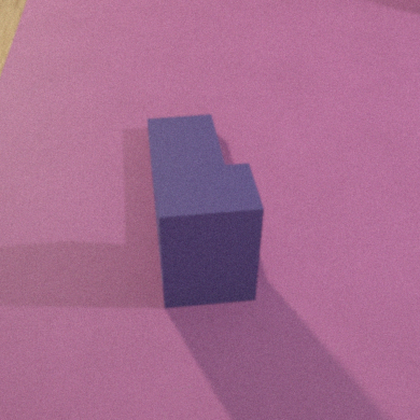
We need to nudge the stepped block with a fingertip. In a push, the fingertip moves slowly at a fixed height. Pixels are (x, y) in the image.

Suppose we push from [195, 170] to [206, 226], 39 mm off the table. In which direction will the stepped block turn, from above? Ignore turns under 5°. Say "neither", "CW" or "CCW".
neither
